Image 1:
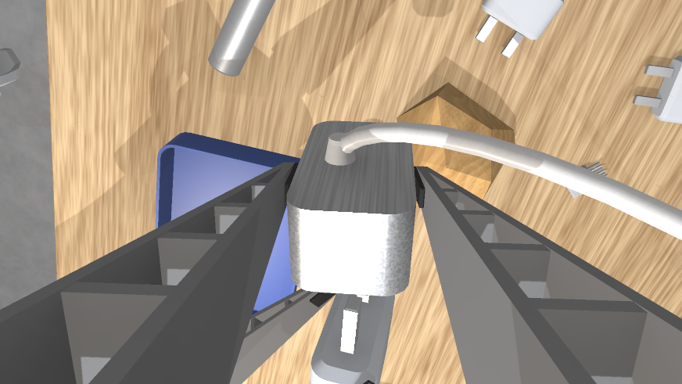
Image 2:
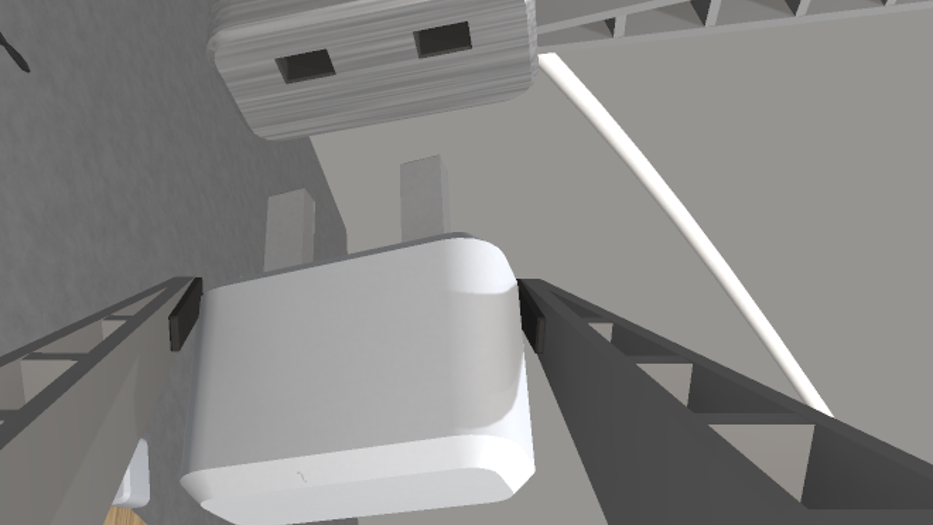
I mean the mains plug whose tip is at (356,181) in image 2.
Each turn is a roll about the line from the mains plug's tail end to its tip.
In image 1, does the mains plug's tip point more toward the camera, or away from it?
Toward
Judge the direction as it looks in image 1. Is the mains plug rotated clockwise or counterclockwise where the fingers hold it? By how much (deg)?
Clockwise, 22.1°
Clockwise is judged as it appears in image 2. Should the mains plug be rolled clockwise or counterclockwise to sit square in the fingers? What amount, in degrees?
Clockwise, 22.1°
